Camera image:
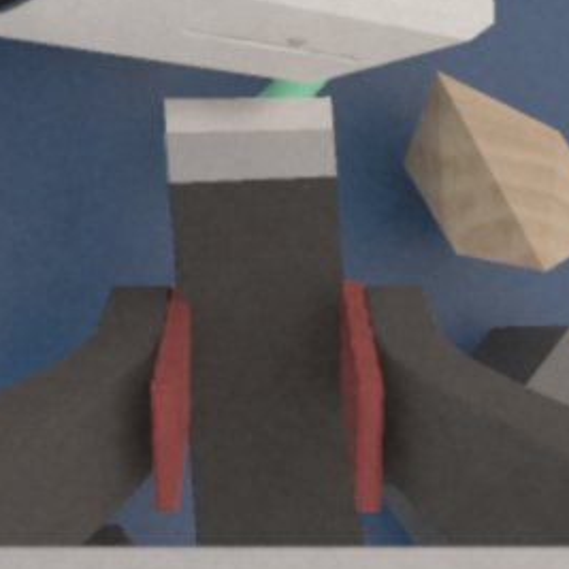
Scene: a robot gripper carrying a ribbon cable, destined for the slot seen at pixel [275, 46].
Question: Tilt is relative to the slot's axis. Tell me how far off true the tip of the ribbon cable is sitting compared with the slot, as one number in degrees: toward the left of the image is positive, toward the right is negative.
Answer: 4°

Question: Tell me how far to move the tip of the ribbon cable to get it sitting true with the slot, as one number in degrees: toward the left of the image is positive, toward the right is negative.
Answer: -4°

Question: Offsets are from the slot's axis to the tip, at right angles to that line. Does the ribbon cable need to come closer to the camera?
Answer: Yes.

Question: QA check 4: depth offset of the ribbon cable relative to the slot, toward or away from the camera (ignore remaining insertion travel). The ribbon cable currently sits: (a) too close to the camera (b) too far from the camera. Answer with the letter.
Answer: b

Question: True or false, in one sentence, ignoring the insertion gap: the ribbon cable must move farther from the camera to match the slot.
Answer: False, it must not move farther from the camera.

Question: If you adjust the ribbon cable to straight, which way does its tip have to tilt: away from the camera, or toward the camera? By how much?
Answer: Away from the camera, 3 degrees

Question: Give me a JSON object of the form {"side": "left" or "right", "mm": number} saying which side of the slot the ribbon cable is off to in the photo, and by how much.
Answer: {"side": "left", "mm": 3}

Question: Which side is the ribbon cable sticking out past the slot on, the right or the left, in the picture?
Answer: left
